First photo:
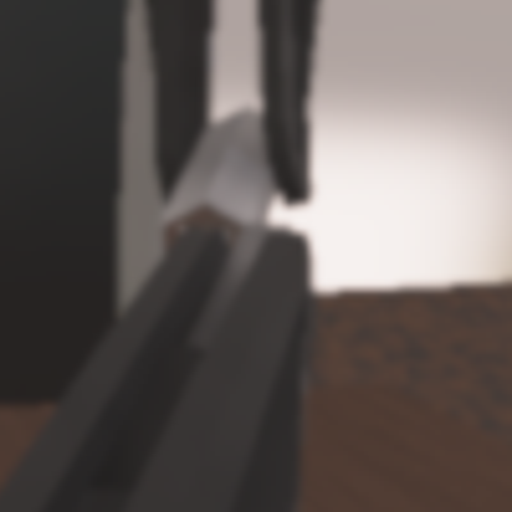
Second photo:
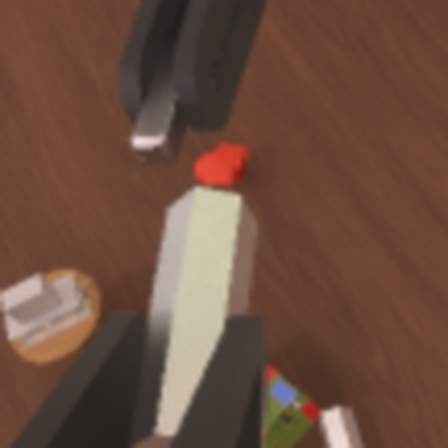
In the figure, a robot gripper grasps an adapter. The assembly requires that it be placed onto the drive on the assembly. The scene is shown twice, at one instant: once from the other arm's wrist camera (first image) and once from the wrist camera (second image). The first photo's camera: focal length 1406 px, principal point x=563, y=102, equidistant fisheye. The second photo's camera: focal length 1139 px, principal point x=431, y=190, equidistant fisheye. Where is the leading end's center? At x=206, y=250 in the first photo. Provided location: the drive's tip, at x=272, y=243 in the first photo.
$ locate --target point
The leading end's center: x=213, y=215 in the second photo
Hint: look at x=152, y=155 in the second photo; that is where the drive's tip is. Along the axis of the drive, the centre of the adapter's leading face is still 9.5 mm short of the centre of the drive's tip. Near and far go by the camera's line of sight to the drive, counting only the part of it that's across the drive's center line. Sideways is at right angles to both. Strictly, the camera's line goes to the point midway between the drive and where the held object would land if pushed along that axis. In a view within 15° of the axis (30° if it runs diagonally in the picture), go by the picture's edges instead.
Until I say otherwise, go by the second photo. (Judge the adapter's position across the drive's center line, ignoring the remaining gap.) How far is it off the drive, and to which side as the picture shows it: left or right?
12.2 mm to the right

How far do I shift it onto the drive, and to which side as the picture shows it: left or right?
12.2 mm to the left

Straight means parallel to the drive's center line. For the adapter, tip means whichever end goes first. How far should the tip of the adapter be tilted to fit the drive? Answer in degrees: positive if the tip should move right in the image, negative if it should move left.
+4°

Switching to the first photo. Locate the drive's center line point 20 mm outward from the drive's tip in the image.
x=298, y=186

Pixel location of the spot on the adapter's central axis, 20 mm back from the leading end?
x=226, y=198

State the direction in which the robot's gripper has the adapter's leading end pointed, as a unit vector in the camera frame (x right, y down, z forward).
[0.09, 0.28, -0.95]

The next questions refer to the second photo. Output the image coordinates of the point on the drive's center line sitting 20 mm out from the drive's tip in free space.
x=122, y=249

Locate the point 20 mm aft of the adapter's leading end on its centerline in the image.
x=197, y=317

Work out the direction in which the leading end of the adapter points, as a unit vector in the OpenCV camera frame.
[0.00, -0.74, 0.67]

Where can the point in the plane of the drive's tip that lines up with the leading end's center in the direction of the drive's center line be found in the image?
x=224, y=171

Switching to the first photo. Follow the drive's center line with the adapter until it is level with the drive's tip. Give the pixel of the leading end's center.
x=190, y=279

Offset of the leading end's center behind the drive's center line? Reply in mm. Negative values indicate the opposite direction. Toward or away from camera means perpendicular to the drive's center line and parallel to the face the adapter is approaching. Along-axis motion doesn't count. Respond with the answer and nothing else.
10.0
